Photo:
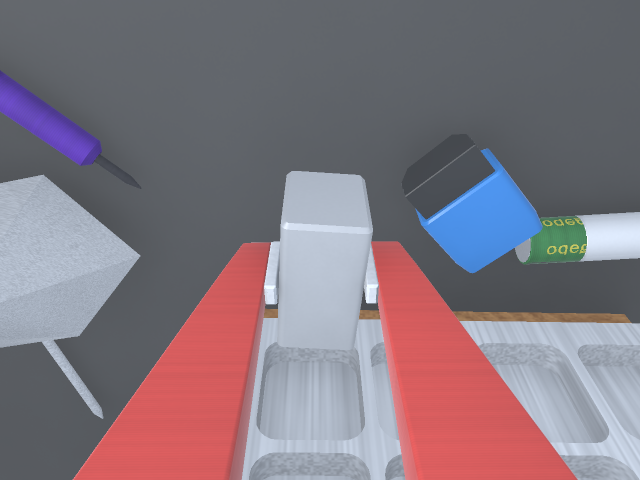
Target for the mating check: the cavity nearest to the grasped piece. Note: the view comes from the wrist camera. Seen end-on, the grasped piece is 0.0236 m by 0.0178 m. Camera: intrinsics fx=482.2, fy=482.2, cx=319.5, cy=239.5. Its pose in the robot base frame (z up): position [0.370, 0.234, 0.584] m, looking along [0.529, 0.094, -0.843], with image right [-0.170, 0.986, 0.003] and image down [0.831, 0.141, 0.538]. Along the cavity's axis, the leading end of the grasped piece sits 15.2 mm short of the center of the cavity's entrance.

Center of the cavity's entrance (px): (311,384)
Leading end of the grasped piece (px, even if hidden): (315,315)
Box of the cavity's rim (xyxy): [253, 339, 367, 440]
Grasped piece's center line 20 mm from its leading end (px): (321,249)
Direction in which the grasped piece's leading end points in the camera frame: [-0.07, 0.82, 0.57]
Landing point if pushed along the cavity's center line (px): (314,358)
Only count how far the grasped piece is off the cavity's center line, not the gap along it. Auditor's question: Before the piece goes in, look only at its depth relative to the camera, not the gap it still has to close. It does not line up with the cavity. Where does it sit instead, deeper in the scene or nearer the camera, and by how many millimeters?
Deeper in the scene, 9 mm
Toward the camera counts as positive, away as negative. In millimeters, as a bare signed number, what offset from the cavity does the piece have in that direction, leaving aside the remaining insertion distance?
-9
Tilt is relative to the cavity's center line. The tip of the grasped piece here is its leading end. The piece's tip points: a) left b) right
a
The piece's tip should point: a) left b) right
b
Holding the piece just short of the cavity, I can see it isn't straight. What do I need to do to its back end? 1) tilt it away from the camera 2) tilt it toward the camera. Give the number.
1
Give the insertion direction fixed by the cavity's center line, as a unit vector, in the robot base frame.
[0.99, 0.15, 0.00]
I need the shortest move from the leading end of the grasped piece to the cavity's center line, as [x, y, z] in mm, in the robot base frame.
[0.1, -0.8, 8.7]
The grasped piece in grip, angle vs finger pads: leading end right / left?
Left
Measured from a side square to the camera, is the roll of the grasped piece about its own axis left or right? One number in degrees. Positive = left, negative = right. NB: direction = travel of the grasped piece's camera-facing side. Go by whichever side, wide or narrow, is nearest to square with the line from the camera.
-3
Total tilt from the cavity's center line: 4°
